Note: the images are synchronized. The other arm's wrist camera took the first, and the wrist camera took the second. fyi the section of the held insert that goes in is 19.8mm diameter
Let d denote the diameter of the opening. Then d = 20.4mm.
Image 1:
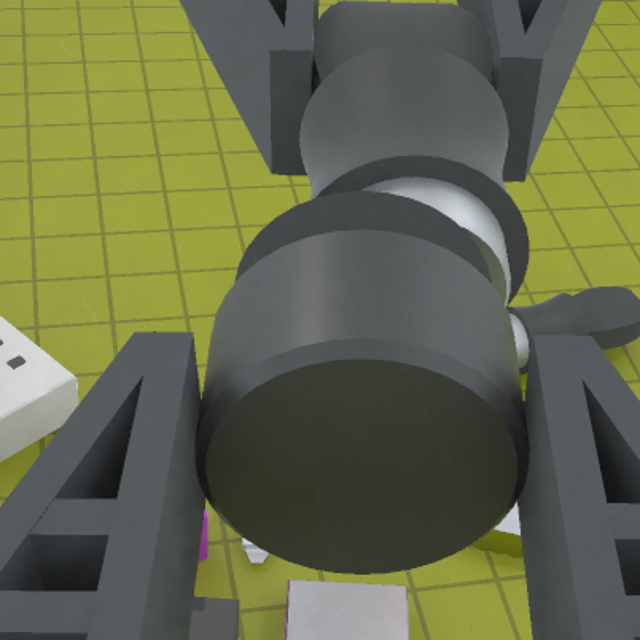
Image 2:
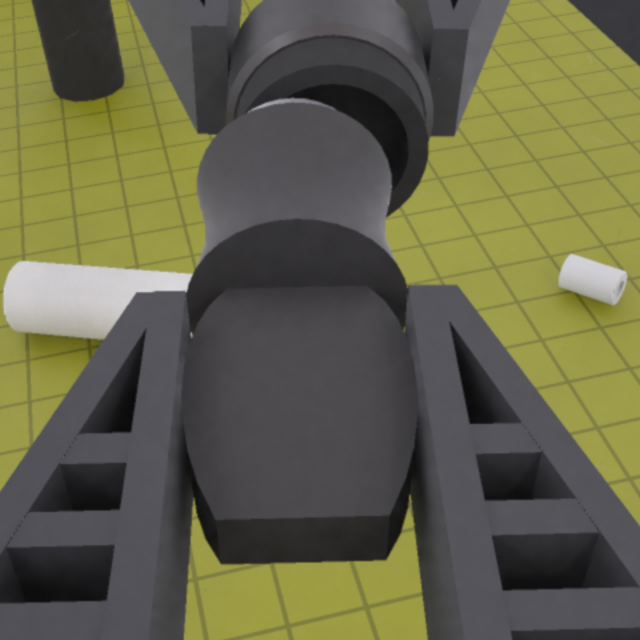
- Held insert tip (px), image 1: (413, 295)
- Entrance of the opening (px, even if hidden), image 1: (363, 301)
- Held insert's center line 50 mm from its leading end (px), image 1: (399, 61)
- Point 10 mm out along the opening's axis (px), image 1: (363, 242)
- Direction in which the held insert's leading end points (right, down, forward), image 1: [0.01, 0.69, -0.72]
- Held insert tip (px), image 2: (293, 162)
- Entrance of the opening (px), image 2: (331, 154)
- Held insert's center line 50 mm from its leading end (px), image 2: (301, 452)
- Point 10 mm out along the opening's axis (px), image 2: (334, 197)
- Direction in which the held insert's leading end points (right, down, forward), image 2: [-0.02, -0.69, 0.72]
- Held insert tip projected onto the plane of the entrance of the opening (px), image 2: (293, 156)
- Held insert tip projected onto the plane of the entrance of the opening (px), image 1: (413, 304)
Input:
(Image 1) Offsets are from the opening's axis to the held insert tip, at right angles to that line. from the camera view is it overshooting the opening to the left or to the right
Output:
to the right
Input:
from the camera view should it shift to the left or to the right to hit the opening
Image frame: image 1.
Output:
to the left
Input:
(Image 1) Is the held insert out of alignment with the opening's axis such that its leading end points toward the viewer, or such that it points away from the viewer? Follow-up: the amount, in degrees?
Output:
0°
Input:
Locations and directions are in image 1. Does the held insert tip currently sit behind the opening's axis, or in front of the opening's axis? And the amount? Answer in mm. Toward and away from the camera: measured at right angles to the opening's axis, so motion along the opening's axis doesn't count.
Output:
Behind, 0.6 mm
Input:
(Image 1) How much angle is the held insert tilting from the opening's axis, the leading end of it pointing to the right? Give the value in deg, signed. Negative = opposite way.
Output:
1
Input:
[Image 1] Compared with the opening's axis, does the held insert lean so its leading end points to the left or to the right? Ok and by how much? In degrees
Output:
Right, 1°
